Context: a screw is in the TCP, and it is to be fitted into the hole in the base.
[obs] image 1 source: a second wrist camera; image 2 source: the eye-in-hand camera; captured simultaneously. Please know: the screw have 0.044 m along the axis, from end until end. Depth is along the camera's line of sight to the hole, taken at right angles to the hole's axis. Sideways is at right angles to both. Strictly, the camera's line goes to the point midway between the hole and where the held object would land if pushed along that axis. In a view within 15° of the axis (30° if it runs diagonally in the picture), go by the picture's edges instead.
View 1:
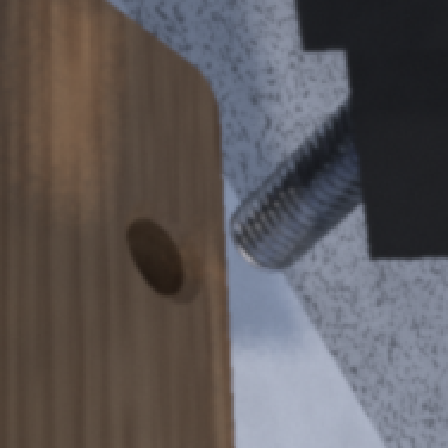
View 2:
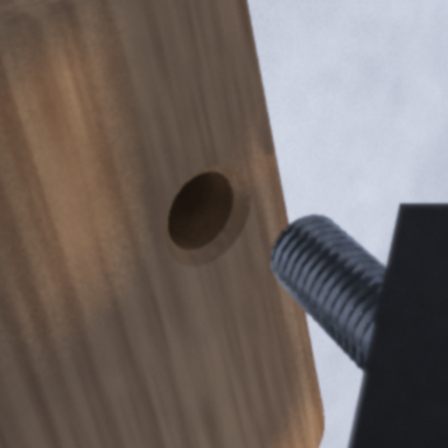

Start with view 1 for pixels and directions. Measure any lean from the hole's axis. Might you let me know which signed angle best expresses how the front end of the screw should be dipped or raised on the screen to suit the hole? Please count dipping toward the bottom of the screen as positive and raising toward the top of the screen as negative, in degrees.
-13°
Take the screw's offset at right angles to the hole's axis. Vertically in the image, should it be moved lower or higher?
Higher
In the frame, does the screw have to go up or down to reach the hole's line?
It has to go up in the frame.
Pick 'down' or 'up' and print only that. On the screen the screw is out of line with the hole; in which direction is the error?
down
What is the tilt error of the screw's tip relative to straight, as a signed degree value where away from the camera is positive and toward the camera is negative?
+13°
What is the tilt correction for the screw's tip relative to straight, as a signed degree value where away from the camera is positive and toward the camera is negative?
-13°
